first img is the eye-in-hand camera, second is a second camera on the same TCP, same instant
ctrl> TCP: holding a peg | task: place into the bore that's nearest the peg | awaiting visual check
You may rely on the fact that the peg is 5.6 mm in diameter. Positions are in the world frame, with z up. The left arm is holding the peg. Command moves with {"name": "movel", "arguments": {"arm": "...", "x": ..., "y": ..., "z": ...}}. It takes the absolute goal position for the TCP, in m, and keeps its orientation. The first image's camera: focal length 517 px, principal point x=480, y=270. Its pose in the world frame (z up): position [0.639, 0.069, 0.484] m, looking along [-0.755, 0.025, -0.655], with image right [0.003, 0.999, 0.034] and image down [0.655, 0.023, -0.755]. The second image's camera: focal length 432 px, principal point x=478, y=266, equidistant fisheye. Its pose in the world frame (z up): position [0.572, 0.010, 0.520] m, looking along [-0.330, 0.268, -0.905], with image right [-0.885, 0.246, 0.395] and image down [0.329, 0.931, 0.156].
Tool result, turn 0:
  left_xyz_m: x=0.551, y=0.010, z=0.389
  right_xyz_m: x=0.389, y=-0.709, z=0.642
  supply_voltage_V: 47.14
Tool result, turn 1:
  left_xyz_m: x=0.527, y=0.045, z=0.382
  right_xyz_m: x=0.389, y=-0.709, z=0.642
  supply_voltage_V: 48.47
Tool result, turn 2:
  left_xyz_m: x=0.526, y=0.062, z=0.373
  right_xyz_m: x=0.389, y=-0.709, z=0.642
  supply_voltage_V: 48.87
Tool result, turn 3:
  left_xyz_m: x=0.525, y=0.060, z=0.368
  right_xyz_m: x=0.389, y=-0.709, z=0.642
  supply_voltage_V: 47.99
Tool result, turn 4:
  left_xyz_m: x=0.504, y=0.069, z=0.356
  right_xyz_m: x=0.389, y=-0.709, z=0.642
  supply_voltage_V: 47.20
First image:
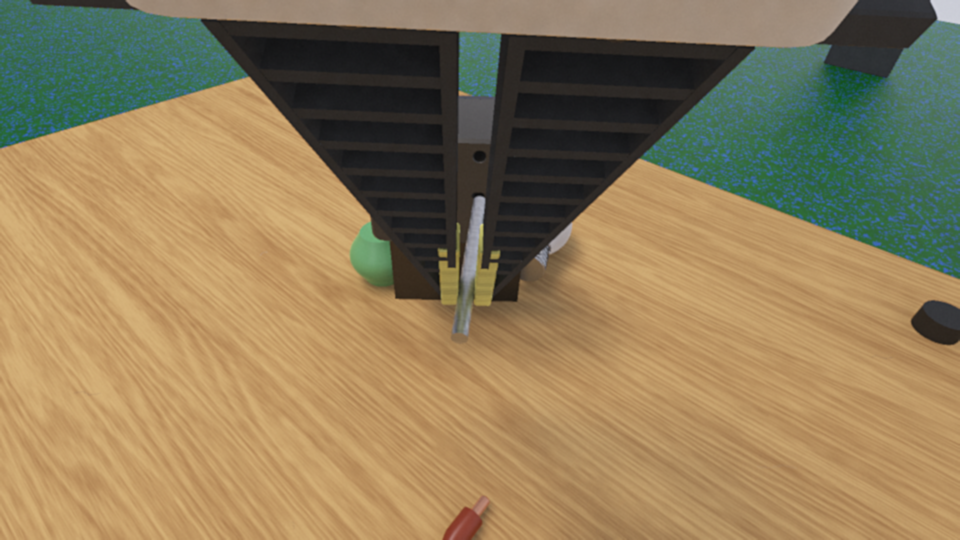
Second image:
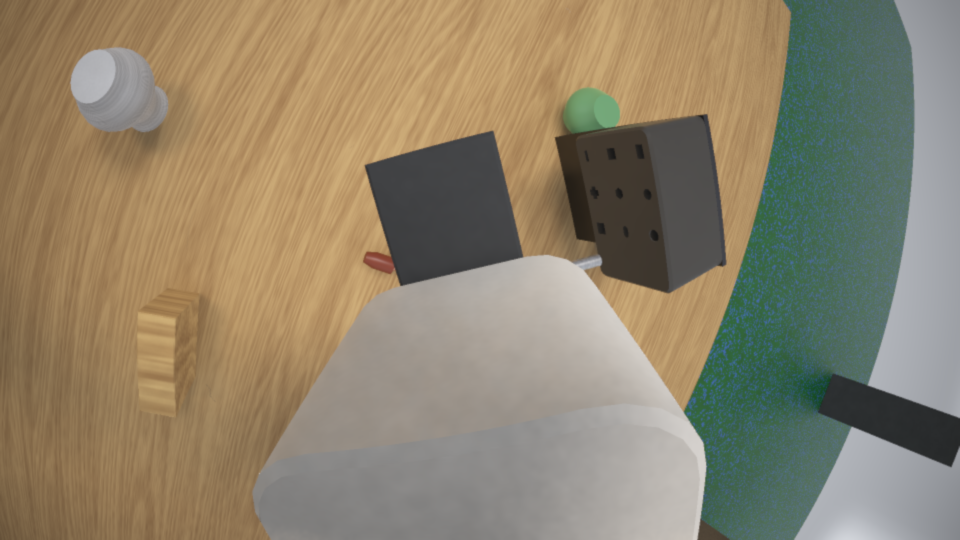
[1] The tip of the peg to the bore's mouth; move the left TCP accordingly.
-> {"name": "movel", "arguments": {"arm": "left", "x": 0.466, "y": 0.069, "z": 0.356}}
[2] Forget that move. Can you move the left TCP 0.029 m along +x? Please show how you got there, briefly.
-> Now at x=0.504, y=0.069, z=0.356
Move by x=0.029, y=0.000, z=0.000
x: 0.504 + 0.029 = 0.533
y: 0.069 + 0.000 = 0.069
z: 0.356 + 0.000 = 0.356
Answer: {"name": "movel", "arguments": {"arm": "left", "x": 0.533, "y": 0.069, "z": 0.356}}
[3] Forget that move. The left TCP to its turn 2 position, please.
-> {"name": "movel", "arguments": {"arm": "left", "x": 0.526, "y": 0.062, "z": 0.373}}
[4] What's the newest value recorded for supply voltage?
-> 47.20 V
